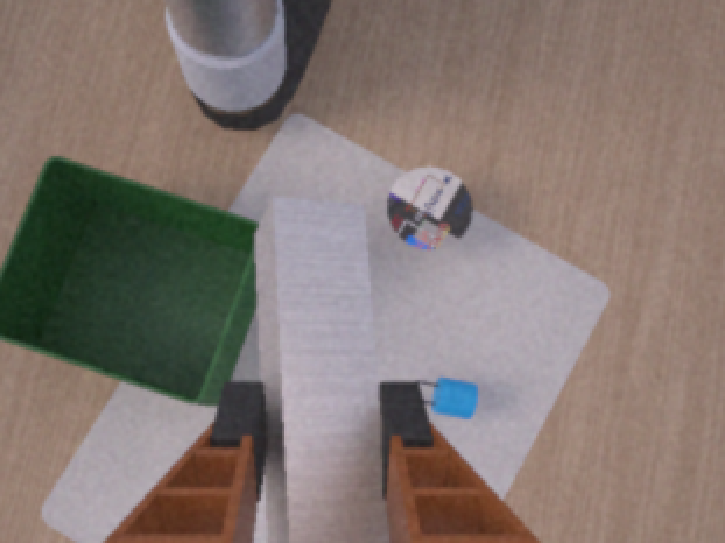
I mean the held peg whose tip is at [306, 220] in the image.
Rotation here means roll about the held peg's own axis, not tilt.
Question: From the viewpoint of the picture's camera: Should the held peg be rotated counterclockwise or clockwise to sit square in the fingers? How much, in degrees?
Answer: 18 deg counterclockwise
